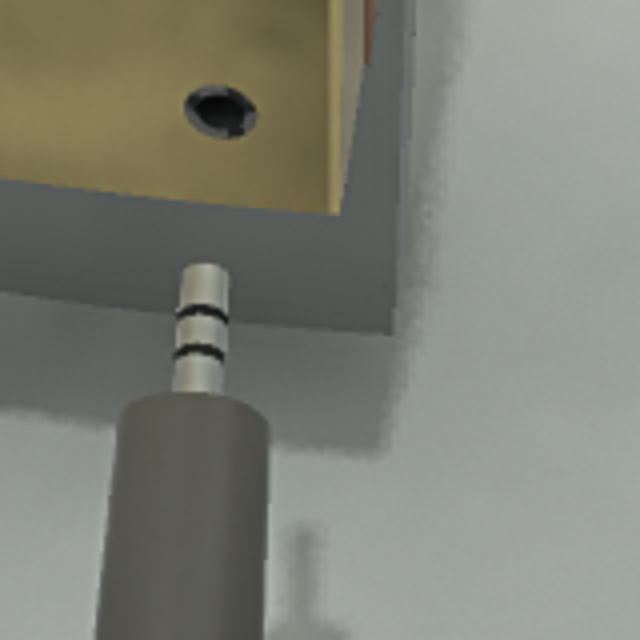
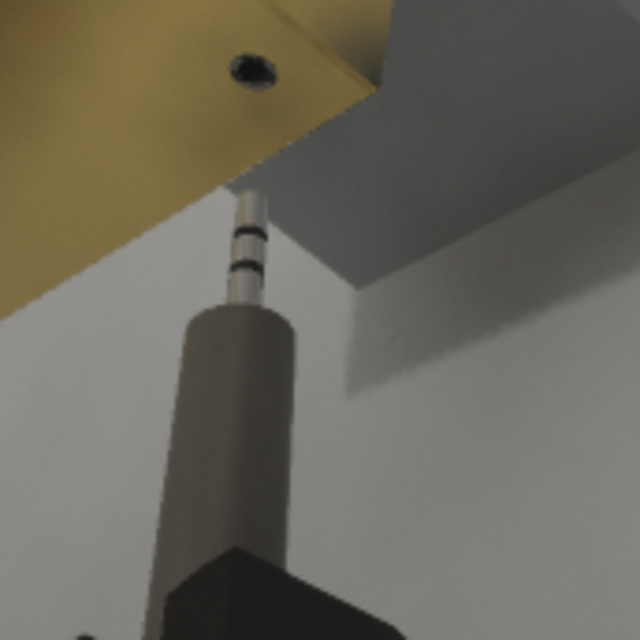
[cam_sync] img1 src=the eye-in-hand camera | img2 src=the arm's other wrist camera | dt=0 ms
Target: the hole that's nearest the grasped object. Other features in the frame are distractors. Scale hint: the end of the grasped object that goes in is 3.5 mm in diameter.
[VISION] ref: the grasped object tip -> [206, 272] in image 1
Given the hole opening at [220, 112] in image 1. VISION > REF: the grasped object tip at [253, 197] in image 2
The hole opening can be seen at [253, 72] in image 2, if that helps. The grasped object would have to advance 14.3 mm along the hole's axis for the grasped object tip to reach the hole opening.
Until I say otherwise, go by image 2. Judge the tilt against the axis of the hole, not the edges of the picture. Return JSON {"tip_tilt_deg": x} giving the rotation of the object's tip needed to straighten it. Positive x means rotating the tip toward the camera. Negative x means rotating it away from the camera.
{"tip_tilt_deg": 2}

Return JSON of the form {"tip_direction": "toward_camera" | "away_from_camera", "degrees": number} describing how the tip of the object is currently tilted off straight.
{"tip_direction": "away_from_camera", "degrees": 2}

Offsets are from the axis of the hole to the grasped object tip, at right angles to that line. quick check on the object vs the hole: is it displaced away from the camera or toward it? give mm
away from the camera, 1 mm

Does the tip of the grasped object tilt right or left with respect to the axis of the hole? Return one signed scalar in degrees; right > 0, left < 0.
-8

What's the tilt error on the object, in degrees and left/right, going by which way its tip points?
8° left

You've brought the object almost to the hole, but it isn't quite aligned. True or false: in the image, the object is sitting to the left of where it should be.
False

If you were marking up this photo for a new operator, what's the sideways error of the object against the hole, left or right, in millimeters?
Right, 4 mm
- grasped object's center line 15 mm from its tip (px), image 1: [193, 441]
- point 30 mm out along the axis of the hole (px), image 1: [144, 403]
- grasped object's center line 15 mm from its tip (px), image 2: [239, 350]
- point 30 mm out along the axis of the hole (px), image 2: [177, 340]
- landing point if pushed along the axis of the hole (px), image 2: [281, 85]
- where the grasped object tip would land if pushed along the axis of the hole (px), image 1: [237, 144]
